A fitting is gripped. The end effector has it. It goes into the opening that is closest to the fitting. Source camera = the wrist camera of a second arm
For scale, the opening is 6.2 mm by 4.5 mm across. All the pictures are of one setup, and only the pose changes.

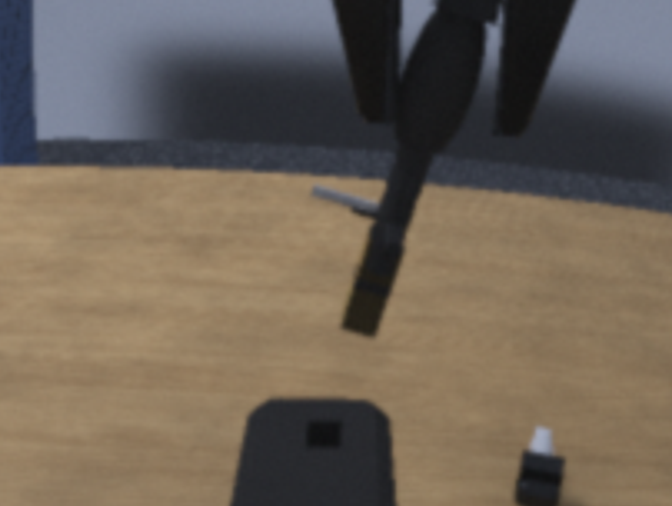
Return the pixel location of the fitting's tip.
(357, 324)

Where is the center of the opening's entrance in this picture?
(324, 434)

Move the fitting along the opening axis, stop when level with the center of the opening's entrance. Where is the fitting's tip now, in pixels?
(353, 434)

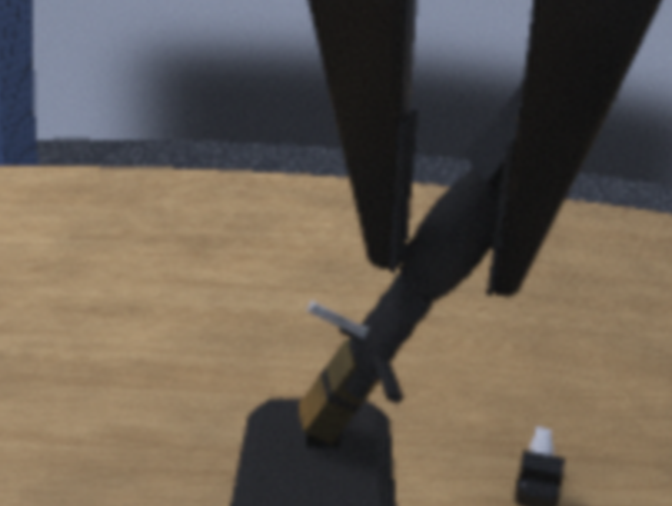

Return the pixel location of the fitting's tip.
(314, 424)

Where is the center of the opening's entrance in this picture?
(324, 434)

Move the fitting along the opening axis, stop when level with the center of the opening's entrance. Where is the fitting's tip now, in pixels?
(314, 434)

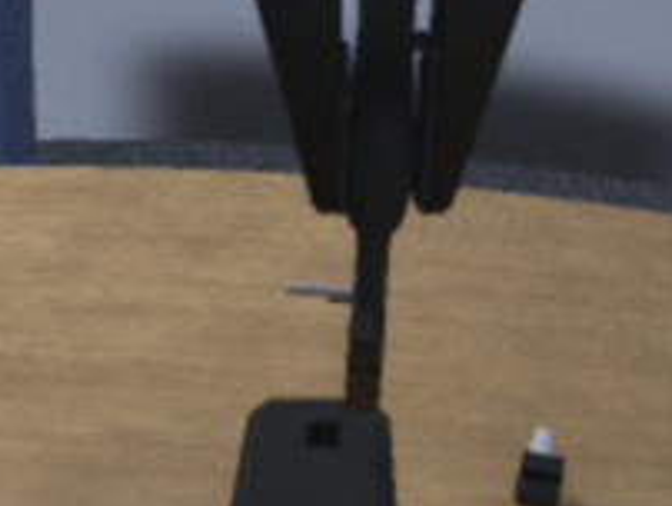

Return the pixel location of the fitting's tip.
(362, 399)

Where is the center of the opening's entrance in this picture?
(324, 434)

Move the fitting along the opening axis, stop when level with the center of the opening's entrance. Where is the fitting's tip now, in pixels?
(361, 440)

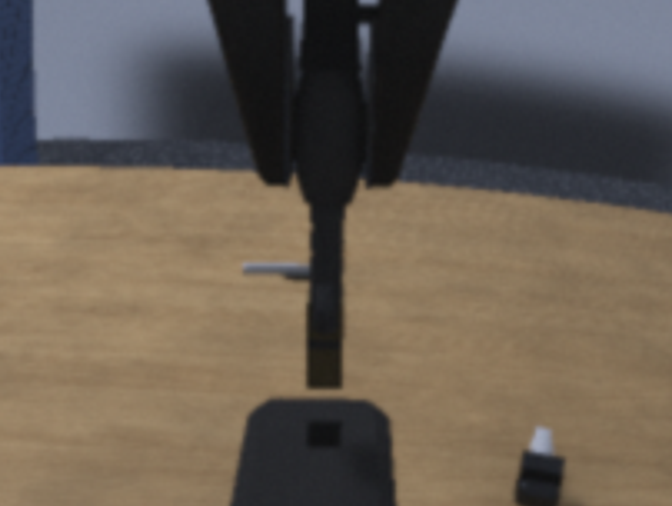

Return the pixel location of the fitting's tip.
(324, 377)

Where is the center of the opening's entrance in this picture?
(324, 434)

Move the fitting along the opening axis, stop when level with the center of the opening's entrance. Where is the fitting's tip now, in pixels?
(324, 434)

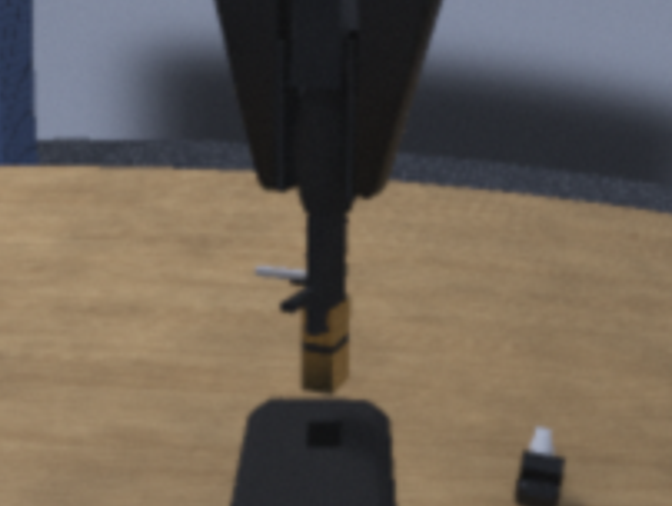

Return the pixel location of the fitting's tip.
(325, 385)

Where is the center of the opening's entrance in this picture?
(324, 434)

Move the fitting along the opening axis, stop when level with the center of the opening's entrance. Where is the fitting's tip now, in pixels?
(324, 416)
